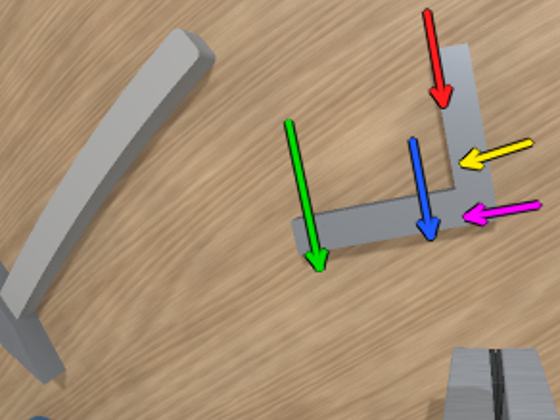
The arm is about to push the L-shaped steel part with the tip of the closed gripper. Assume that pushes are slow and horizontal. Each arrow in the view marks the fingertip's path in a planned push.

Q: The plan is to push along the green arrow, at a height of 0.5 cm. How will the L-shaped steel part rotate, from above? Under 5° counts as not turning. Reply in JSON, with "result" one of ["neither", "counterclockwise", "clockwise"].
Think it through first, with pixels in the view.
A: The push goes from [288, 122] to [319, 268].
In the view, it goes mostly down.
The center of mass is at [420, 177].
The push's line passes left of the center of mass.
Pushing down, left of the center of mass, turns it counterclockwise.
Answer: {"result": "counterclockwise"}
